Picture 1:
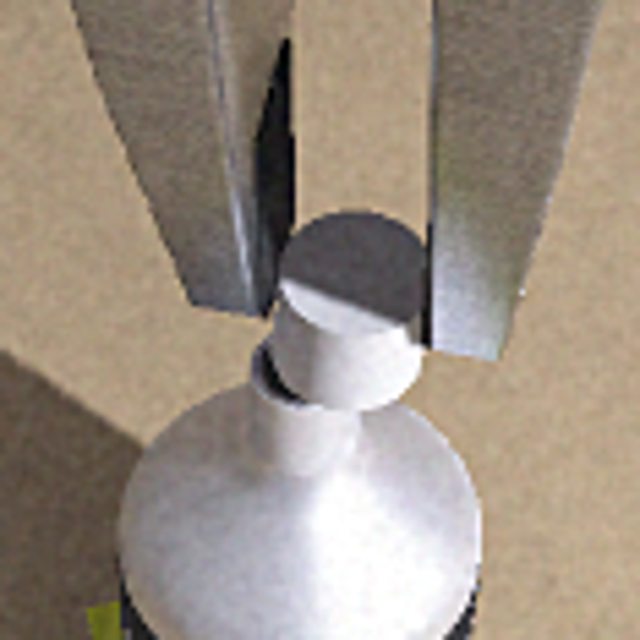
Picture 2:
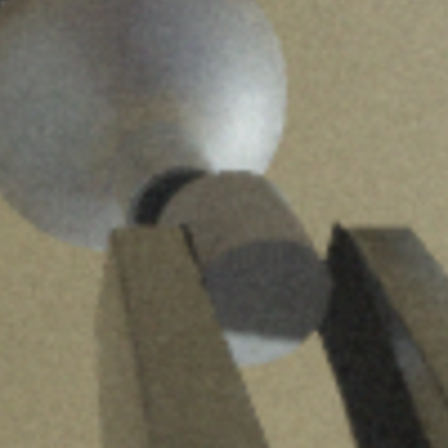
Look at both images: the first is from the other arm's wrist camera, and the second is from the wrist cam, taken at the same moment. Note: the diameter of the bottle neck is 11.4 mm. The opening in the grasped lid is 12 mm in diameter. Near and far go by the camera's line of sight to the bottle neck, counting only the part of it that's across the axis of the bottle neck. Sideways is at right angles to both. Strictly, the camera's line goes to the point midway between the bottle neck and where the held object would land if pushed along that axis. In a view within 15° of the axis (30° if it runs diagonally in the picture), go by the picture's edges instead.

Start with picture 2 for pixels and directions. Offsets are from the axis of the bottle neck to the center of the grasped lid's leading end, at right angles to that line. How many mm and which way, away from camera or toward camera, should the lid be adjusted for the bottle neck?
2.1 mm toward the camera.
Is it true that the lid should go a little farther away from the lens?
No
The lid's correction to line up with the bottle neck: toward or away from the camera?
Toward
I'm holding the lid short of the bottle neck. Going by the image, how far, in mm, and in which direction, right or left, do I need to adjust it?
3.6 mm, left
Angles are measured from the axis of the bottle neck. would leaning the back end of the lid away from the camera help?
no
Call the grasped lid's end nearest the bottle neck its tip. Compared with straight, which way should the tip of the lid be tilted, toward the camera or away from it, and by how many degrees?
Away from the camera, 5°
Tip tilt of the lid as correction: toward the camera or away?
As correction, the tip should be tilted 5° away from the camera.
